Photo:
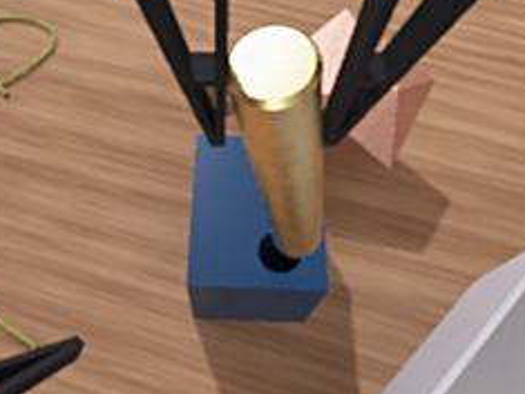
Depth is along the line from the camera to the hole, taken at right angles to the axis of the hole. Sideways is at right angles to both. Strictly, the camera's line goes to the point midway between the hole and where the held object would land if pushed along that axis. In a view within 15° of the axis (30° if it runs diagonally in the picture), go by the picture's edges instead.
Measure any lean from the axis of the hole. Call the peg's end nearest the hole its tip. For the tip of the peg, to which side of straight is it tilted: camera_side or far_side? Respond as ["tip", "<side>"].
["tip", "far_side"]
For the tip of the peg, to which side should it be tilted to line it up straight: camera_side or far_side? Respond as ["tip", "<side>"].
["tip", "camera_side"]
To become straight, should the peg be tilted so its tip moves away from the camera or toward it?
It should be tilted so its tip moves toward the camera.
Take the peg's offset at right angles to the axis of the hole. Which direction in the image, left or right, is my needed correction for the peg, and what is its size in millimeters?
Left, 3.5 mm
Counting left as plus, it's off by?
-3.5 mm
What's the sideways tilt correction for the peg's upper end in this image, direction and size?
Right, 8.5°
